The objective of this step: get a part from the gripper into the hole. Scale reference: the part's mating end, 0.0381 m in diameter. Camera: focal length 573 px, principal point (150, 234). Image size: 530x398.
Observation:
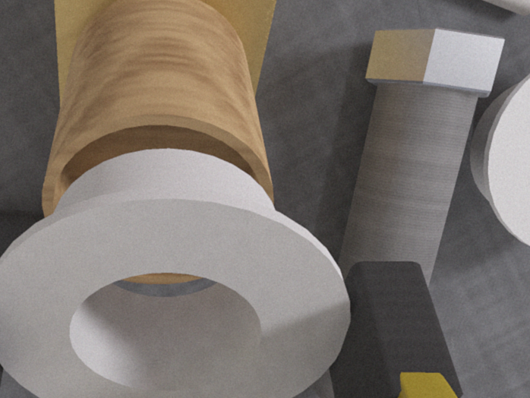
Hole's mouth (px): (157, 211)
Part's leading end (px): (164, 243)
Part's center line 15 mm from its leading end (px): (165, 313)
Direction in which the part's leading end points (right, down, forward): [0.01, -0.68, 0.73]
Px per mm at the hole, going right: 5.4
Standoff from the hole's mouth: 11.1 mm
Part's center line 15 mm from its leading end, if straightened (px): (164, 316)
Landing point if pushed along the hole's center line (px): (164, 198)

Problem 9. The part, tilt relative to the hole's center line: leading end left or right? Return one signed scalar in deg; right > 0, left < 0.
0

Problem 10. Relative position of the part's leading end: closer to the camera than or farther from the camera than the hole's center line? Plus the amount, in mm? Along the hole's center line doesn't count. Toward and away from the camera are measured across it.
Closer, 3.1 mm

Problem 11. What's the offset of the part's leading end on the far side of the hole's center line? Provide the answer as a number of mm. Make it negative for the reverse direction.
-3.1

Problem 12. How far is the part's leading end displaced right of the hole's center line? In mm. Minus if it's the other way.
1.2

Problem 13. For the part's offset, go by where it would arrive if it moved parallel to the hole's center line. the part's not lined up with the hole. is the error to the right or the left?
to the right

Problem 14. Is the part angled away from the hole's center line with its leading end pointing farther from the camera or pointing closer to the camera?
Farther

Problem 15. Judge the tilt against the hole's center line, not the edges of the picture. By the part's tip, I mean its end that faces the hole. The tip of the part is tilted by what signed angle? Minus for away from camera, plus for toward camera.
-3°
